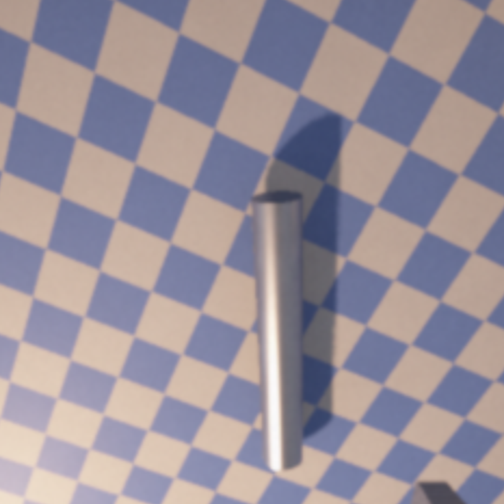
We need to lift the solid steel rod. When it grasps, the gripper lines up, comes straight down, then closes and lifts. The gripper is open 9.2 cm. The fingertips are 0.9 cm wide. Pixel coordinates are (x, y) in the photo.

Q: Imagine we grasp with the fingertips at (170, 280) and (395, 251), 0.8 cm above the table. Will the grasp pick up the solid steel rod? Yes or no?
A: Yes
